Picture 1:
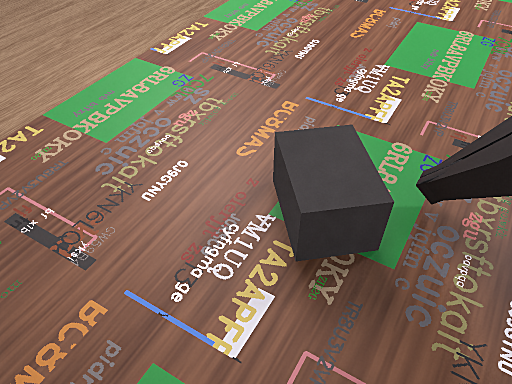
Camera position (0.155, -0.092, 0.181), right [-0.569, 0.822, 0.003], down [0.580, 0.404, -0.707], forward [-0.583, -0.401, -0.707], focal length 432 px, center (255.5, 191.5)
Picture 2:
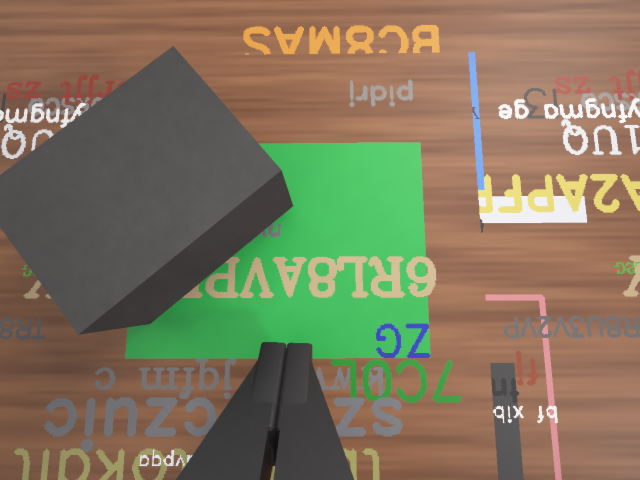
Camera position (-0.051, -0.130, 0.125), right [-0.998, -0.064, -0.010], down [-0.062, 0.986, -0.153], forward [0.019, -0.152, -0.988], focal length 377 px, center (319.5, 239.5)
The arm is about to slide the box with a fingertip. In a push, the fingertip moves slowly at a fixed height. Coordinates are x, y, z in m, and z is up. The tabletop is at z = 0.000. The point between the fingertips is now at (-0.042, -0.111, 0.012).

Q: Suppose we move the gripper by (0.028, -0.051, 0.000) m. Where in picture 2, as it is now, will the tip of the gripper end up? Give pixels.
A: (211, 185)

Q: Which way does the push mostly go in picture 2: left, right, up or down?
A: up

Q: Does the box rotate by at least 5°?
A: Yes.

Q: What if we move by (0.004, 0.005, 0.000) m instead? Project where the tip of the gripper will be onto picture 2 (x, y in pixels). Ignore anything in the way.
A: (273, 377)

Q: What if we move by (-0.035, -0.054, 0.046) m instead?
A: (472, 119)

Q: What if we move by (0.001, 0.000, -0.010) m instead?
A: (286, 355)
